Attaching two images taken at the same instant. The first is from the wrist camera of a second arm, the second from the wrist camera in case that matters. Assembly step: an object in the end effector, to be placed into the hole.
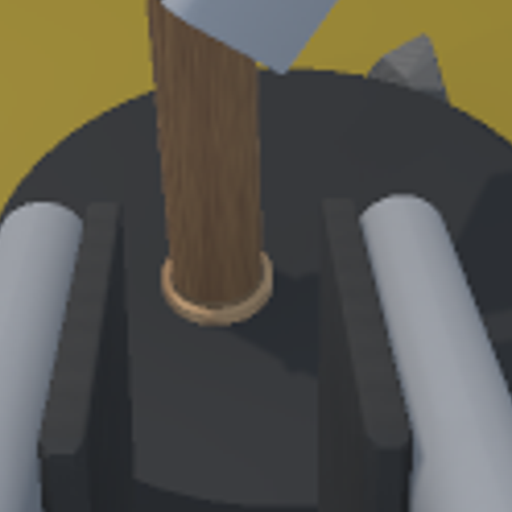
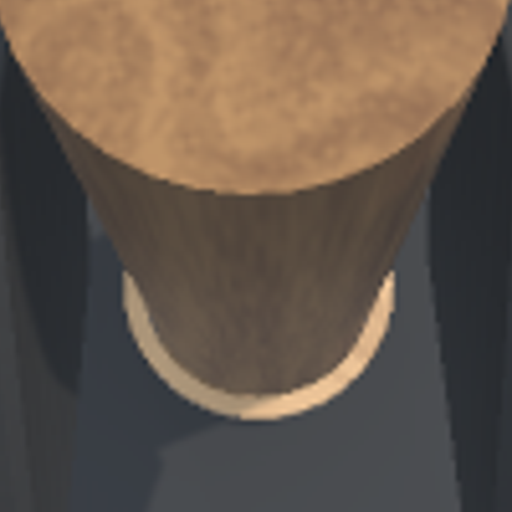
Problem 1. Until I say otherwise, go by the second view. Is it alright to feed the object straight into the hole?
Yes. It's lined up and straight, so slide it straight in.
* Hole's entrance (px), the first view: [217, 273]
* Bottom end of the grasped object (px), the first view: [216, 268]
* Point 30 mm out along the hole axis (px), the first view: [207, 129]
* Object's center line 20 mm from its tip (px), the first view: [211, 174]
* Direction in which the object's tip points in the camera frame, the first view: [0.03, 0.77, 0.64]
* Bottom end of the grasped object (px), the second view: [260, 284]
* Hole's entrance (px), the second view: [258, 285]
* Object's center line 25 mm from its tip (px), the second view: [259, 229]
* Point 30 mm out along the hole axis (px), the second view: [256, 214]
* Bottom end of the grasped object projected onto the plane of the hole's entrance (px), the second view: [260, 286]
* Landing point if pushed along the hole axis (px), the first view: [217, 272]
